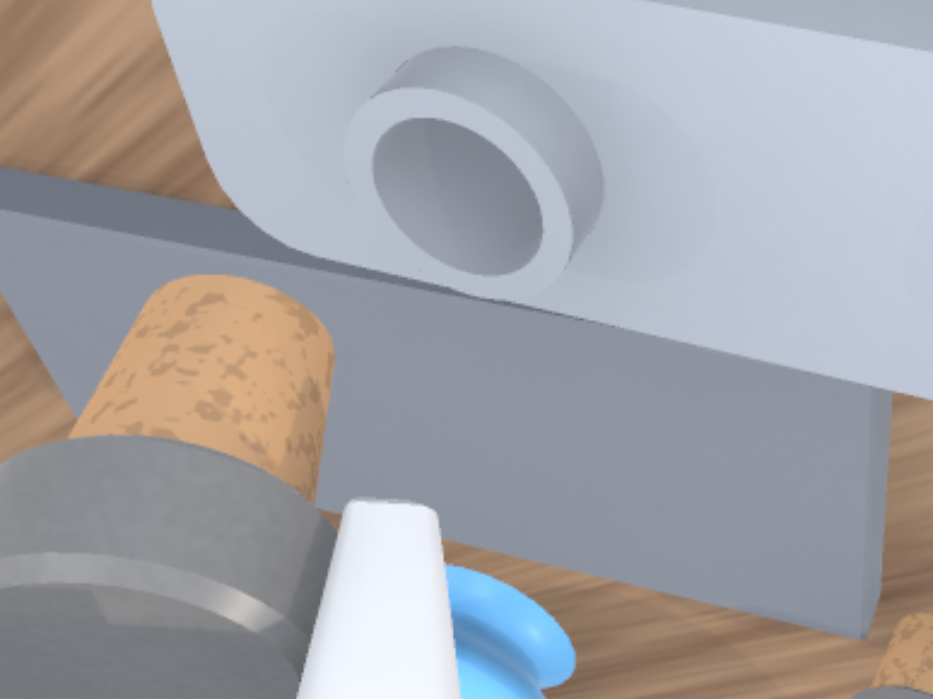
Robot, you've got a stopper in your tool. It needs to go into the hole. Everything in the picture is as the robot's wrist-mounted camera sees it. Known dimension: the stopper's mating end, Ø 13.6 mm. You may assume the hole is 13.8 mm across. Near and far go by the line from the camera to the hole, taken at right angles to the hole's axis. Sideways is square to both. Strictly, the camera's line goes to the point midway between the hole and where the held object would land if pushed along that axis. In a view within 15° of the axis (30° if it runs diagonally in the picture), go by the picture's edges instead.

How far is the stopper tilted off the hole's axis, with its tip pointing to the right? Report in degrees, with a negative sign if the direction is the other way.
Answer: -17
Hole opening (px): (457, 200)
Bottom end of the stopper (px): (240, 340)
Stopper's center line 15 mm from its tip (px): (174, 536)
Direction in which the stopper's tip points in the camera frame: [-0.02, -0.78, 0.63]
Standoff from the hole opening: 20.0 mm
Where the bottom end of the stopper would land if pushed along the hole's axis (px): (397, 168)
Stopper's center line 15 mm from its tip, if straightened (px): (83, 512)
